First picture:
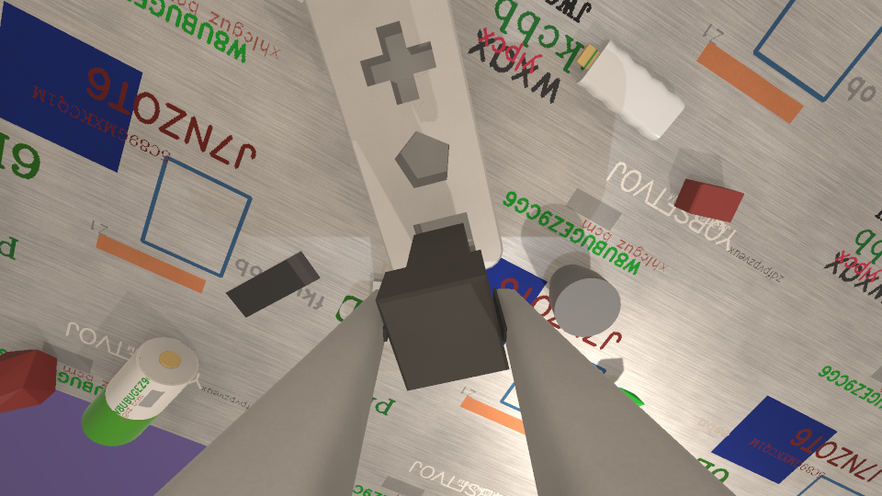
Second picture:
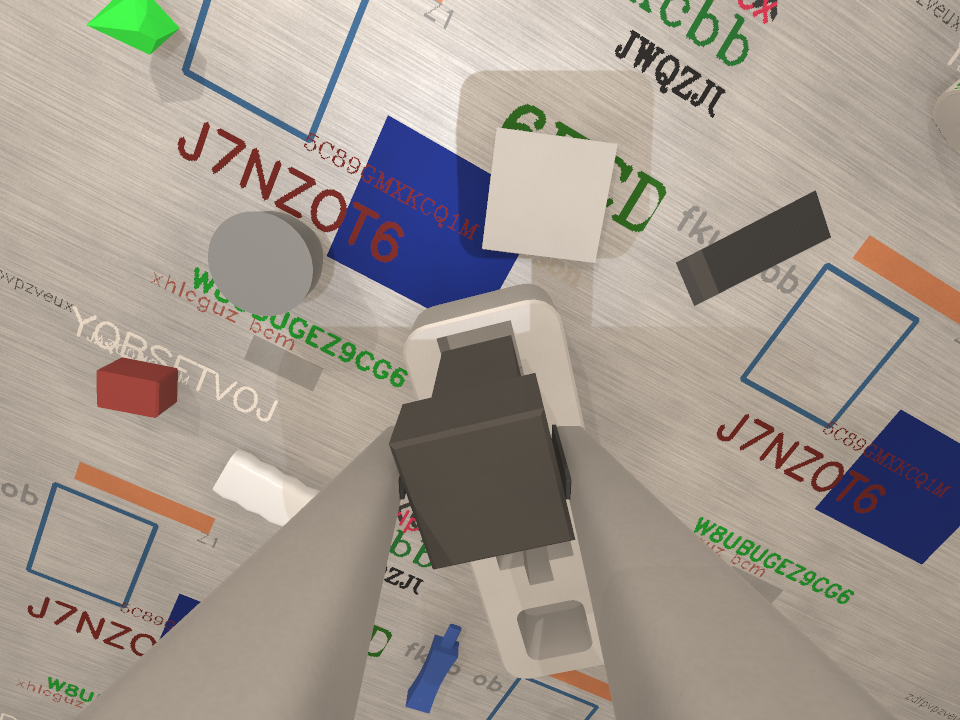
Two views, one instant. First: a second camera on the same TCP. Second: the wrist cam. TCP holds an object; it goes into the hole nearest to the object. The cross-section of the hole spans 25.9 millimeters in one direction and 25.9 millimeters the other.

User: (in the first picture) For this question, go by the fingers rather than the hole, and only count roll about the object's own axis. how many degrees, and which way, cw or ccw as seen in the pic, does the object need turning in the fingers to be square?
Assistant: 14° cw

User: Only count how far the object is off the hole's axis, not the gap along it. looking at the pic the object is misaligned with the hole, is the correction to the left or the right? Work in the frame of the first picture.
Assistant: to the right
